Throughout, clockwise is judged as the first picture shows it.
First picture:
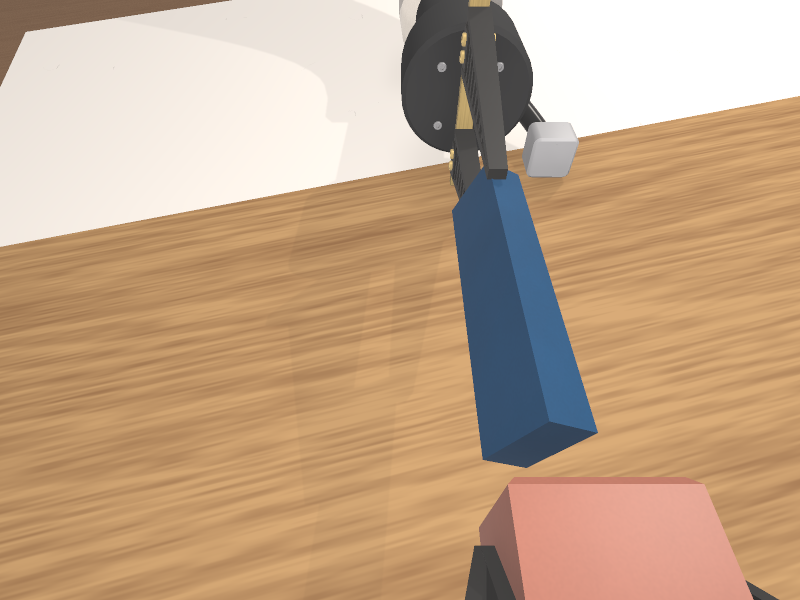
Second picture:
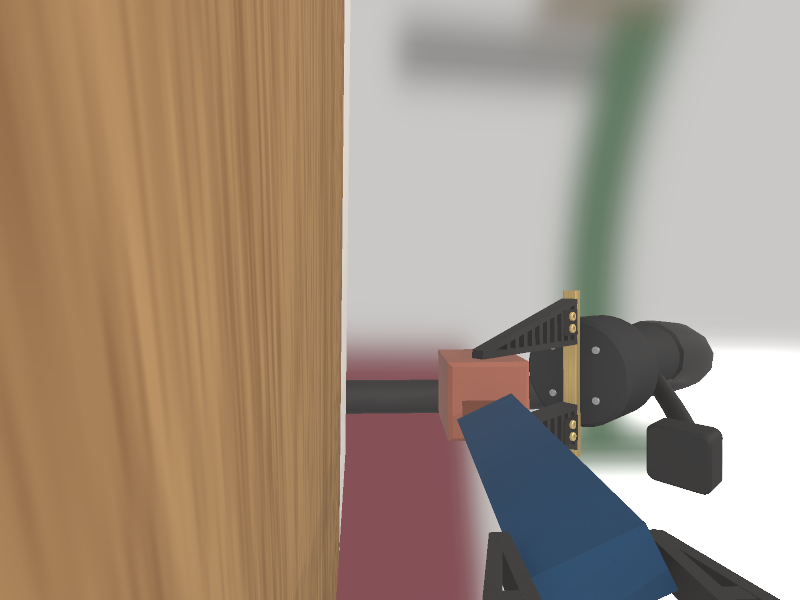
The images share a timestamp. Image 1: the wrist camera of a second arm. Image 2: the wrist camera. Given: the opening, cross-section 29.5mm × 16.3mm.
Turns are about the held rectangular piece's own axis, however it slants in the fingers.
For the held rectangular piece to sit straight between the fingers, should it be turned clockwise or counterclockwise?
counterclockwise

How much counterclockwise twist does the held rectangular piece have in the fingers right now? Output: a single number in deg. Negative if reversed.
-26
